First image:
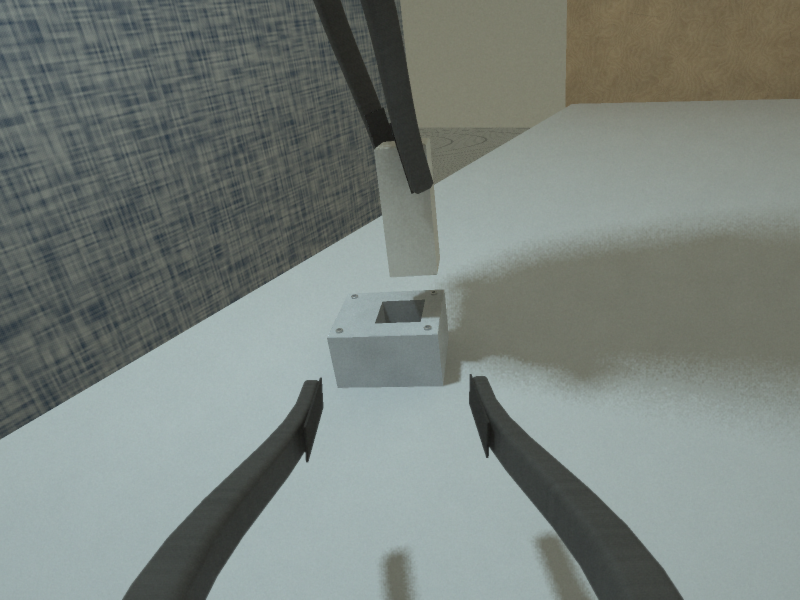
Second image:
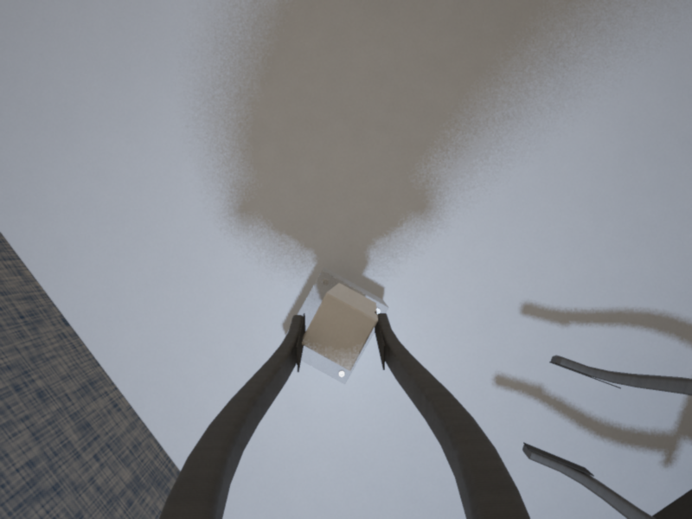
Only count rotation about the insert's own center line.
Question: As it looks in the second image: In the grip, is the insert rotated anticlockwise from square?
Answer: no

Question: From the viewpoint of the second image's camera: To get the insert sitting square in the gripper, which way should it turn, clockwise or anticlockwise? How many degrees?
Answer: 29° anticlockwise

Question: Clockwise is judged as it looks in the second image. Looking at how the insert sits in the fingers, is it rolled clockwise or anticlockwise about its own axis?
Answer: clockwise

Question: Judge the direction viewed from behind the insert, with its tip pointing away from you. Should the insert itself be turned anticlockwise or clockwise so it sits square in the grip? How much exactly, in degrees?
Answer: 29° anticlockwise
